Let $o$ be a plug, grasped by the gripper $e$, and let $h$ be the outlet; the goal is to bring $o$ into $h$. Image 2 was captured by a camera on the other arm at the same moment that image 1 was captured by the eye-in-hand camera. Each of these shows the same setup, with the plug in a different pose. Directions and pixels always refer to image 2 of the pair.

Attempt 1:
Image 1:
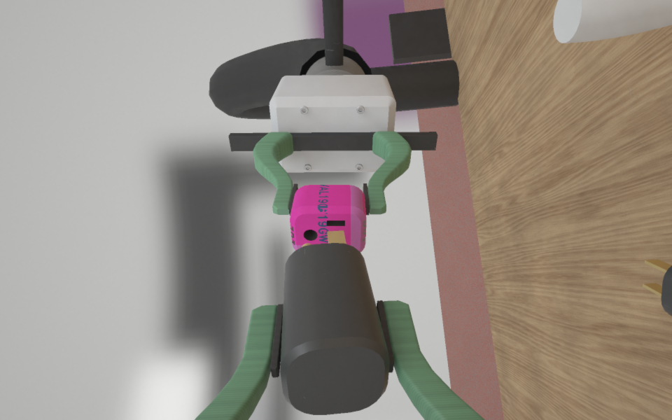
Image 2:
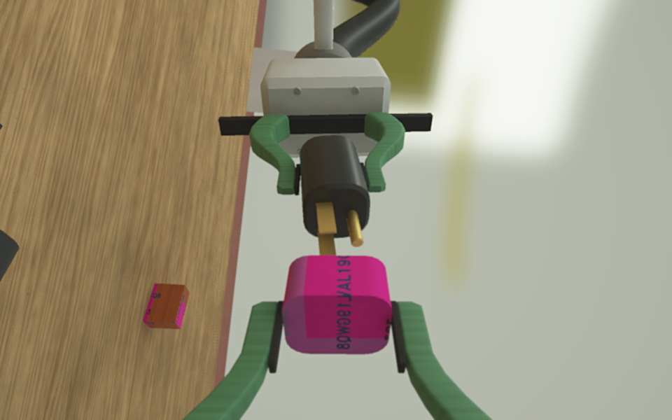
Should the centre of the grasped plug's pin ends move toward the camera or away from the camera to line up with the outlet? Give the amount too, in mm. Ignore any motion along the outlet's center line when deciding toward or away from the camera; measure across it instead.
Away, 4.9 mm
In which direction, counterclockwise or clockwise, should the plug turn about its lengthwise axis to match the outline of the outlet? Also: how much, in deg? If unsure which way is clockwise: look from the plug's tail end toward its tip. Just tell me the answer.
0 degrees
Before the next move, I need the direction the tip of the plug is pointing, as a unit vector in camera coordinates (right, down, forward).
[0.10, 0.62, -0.78]

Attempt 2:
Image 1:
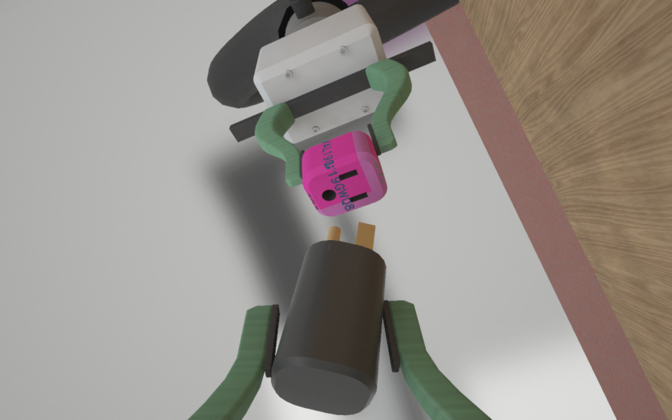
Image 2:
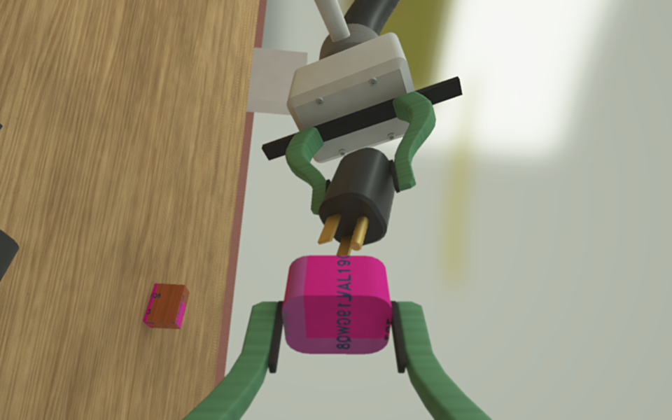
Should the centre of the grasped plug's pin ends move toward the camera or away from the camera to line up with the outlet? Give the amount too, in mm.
Toward, 4.6 mm
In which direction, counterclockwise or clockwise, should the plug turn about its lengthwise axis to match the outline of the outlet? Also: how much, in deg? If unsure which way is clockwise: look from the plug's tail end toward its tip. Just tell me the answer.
Counterclockwise, 30 degrees
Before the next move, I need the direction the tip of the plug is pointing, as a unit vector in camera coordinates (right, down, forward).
[-0.23, 0.59, -0.77]

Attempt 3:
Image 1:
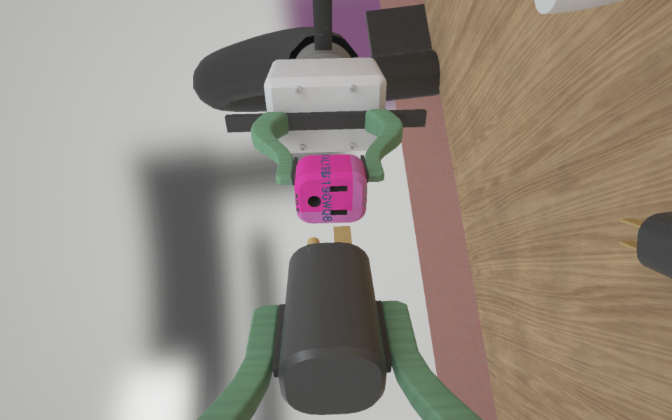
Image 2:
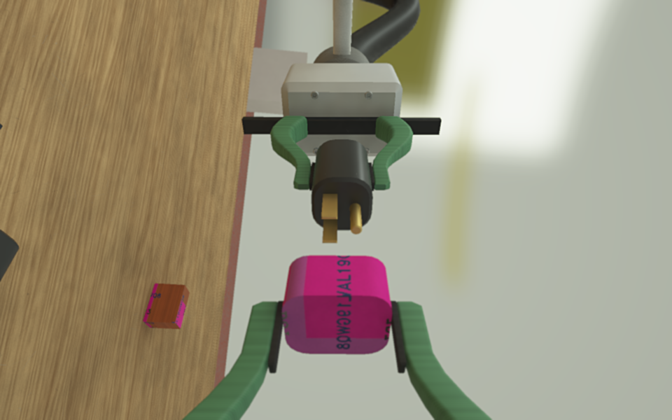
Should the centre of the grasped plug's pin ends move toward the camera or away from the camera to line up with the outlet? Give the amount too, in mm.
0.0 mm
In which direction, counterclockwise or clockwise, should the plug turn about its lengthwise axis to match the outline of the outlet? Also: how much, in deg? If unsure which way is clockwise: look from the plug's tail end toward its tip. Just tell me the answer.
0 degrees
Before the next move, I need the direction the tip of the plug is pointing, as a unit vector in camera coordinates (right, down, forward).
[-0.01, 0.56, -0.83]

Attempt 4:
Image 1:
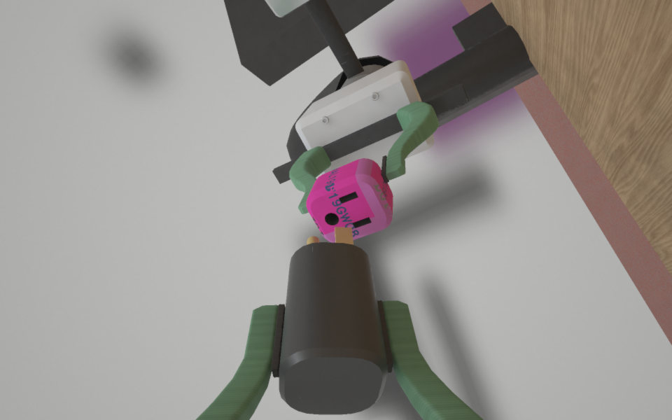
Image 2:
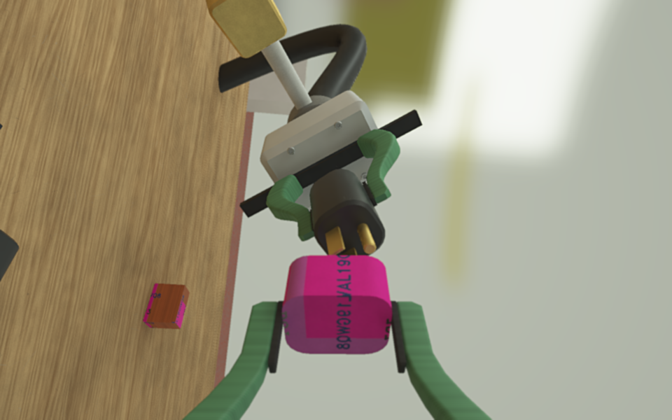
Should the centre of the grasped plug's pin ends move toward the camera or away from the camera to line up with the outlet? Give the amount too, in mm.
Toward, 1.9 mm
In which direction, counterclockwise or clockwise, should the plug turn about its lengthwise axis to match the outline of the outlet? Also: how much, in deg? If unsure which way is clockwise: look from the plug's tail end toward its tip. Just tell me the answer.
Counterclockwise, 32 degrees
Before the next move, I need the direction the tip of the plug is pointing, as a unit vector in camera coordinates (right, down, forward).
[0.11, 0.41, -0.91]
